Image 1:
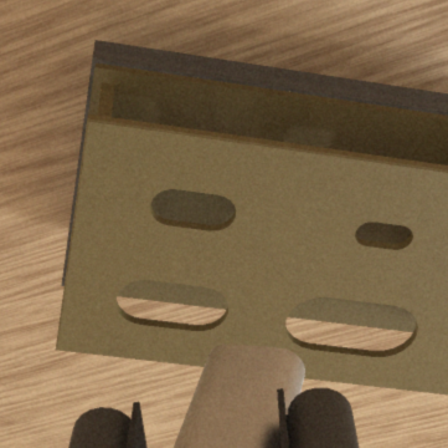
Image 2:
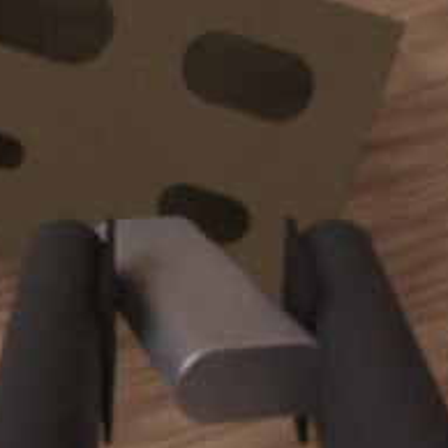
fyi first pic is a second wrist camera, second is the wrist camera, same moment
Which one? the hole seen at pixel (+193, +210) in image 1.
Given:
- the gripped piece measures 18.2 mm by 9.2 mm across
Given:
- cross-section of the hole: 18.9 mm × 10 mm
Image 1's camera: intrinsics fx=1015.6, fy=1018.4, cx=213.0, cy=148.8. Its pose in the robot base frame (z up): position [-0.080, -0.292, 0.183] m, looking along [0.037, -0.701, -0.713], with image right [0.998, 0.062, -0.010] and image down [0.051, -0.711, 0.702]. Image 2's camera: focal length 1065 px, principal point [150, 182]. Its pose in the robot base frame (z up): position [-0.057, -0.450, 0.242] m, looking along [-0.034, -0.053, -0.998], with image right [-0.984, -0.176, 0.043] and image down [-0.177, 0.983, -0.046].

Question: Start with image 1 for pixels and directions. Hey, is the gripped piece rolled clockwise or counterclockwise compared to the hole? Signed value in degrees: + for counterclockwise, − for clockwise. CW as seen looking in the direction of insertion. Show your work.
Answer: Across its leading end, its midline runs from [209, 360] to [304, 368]
Matched to the hole, that would run from [209, 349] to [303, 379]
So it's rolled about 17° counterclockwise
Answer: +17

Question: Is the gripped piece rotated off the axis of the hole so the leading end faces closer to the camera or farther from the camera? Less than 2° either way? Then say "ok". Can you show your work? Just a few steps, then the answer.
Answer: Leading end at [256, 364]
10 mm back along its center line: [244, 402]
If it were straight, that would be at [259, 406]
The difference has a component of 3.0 px closer to the camera
At about 4.0 px/mm, that's 3.0 / 4.0 = 0.8 mm
Its back end leans asin(0.8 / 10) = 5° that way, so its leading end points farther from the camera
Answer: farther

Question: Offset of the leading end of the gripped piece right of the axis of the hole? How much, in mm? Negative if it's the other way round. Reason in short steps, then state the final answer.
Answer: Leading end at [256, 364], hole at [193, 210]
Gap along the axis ≈ 44.9 mm
Pushed straight in, it lands at [243, 215]
Its miss has a component of 50.1 px right
Scale that way ≈ 4.56 px/mm
Offset = 50.1 / 4.56 = 11.0 mm
Answer: +11.0

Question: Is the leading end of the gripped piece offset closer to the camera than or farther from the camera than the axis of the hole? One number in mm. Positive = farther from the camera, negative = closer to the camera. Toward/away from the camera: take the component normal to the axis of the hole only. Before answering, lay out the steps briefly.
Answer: Leading end at [256, 364], hole at [193, 210]
Gap along the axis ≈ 44.9 mm
Pushed straight in, it lands at [243, 215]
Its miss has a component of 7.8 px farther from the camera
Scale that way ≈ 3.66 px/mm
Offset = 7.8 / 3.66 = 2.1 mm
Answer: +2.1
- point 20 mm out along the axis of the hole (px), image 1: [194, 270]
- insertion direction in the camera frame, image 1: [-0.03, -0.55, 0.83]
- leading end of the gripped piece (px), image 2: [143, 246]
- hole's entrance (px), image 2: [204, 215]
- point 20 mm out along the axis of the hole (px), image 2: [207, 234]
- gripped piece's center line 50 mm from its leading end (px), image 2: [253, 379]
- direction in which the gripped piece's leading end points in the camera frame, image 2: [-0.24, -0.23, 0.94]
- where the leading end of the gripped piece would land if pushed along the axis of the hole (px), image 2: [148, 200]

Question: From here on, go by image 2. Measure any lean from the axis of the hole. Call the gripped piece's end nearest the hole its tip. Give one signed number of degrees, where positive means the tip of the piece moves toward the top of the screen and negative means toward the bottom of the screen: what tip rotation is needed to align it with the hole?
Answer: -5
